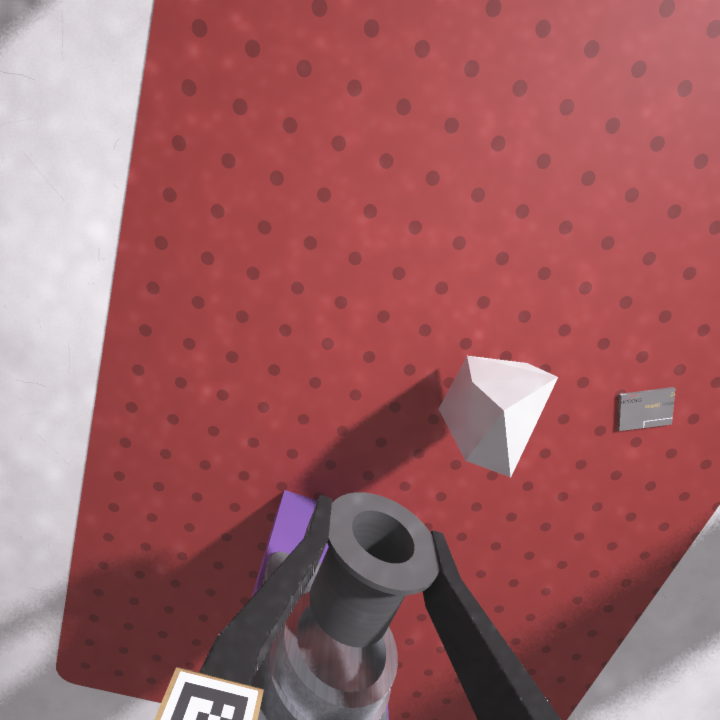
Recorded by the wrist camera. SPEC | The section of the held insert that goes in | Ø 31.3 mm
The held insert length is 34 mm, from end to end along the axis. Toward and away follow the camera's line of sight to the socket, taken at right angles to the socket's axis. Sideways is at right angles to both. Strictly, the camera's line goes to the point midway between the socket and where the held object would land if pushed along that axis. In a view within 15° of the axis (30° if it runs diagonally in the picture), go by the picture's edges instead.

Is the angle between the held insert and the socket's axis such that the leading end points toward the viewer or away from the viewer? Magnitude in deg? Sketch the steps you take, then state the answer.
Leading end at (349, 604)
30 mm back along its center line: (379, 543)
If it were straight, that would be at (379, 542)
The difference has a component of 1.4 px toward the viewer
At about 1.86 px/mm, that's 1.4 / 1.86 = 0.8 mm
Its tail end leans asin(0.8 / 30) = 2° that way, so its leading end points away from the viewer
Answer: 2° away

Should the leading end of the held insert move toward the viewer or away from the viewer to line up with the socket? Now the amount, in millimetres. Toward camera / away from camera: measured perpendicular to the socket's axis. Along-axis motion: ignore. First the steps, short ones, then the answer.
Leading end at (349, 604), socket at (342, 639)
Gap along the axis ≈ 14.2 mm
Pushed straight in, it lands at (336, 631)
Its miss has a component of 3.9 px away from the viewer
Scale that way ≈ 2.33 px/mm
Offset = 3.9 / 2.33 = 1.7 mm
Answer: 1.7 mm toward
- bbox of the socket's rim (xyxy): [296, 597, 386, 691]
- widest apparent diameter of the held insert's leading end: 89 px
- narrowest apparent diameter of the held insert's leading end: 68 px
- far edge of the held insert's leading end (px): (363, 575)
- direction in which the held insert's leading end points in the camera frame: [-0.35, 0.88, 0.31]
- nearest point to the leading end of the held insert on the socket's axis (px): (355, 612)
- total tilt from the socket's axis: 2°
